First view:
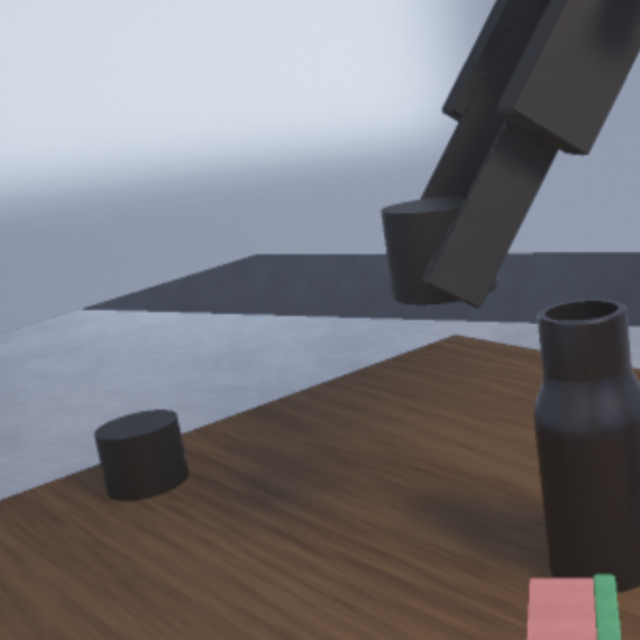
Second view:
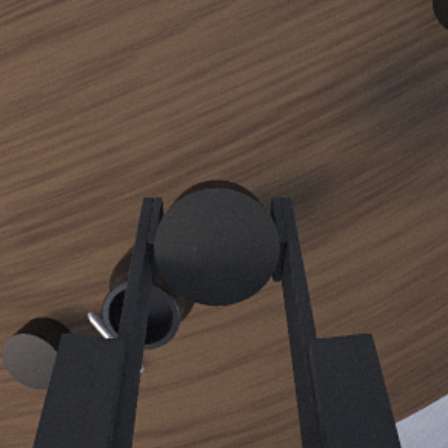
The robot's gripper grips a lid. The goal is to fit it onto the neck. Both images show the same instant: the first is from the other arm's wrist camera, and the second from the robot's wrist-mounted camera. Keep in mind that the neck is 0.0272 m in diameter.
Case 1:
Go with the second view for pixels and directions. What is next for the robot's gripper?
Shift the lid 15.5 mm to the left and 39.6 mm further from the camera. Then guide it straight on.
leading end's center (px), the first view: [445, 291]
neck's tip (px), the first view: [581, 310]
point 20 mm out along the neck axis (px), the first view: [575, 245]
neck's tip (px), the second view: [140, 316]
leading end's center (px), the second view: [217, 229]
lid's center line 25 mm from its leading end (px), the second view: [217, 246]
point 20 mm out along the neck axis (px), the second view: [130, 338]
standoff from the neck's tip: 7.7 mm
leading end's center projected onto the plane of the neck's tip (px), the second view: [217, 225]
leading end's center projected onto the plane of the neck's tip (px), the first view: [448, 315]
